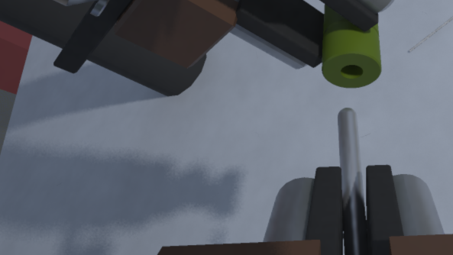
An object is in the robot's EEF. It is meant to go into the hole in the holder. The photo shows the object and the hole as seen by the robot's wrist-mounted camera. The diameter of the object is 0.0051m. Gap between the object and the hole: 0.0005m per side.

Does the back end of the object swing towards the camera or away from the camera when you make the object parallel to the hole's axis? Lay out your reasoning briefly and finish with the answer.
Tip at [346, 108]
30 mm back along its center line: [355, 229]
If it were straight, that would be at [347, 229]
The difference has a component of 1.2 px away from the camera
At about 1.45 px/mm, that's 1.2 / 1.45 = 0.8 mm
Its back end leans asin(0.8 / 30) = 2° that way, so its tip points towards the camera
Answer: Towards
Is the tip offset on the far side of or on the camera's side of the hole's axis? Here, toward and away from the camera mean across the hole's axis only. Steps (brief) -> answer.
Tip at [346, 108], hole at [351, 71]
Gap along the axis ≈ 9.5 mm
Pushed straight in, it lands at [346, 79]
Its miss has a component of 7.8 px away from the camera
Scale that way ≈ 2.2 px/mm
Offset = 7.8 / 2.2 = 3.5 mm
Answer: Far side
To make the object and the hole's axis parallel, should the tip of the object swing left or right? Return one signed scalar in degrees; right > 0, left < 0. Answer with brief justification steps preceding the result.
Tip at [346, 108]
30 mm back along its center line: [355, 229]
If it were straight, that would be at [347, 229]
The difference has a component of 7.3 px right
At about 4.68 px/mm, that's 7.3 / 4.68 = 1.6 mm
Its back end leans asin(1.6 / 30) = 3° that way, so its tip points left
Answer: +3
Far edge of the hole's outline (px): [351, 78]
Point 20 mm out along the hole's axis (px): [353, 138]
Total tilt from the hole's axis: 3 degrees
